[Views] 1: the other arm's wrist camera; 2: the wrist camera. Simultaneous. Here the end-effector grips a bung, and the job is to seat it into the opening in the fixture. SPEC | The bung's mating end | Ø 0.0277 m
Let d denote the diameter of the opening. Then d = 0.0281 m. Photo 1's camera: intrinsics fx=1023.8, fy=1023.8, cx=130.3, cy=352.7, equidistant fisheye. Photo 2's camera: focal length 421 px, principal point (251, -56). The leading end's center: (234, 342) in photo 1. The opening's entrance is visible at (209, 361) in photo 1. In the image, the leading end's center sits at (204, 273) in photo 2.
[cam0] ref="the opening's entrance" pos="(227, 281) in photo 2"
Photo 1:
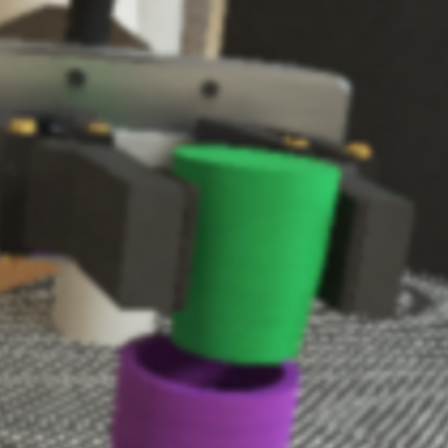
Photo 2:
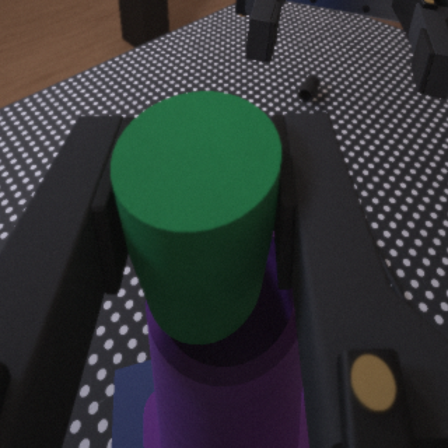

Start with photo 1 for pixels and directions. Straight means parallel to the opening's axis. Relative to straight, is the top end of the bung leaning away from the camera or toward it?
It leans 3 degrees away from the camera.
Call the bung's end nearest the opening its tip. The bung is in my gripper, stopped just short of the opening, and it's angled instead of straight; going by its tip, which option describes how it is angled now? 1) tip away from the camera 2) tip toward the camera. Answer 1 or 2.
2
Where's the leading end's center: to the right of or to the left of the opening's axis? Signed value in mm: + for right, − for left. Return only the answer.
4
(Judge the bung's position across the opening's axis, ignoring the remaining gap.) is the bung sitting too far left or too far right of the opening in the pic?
too far right
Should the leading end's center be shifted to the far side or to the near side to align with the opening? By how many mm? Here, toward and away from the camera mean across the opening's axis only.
near side, 2 mm
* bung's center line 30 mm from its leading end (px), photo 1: (254, 179)
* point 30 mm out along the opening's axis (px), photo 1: (231, 200)
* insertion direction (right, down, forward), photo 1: [-0.10, 0.93, 0.35]
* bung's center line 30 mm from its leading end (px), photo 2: (198, 164)
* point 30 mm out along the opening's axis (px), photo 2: (225, 168)
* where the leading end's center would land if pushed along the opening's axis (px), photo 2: (205, 285)
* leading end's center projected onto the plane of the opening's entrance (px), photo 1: (232, 360)
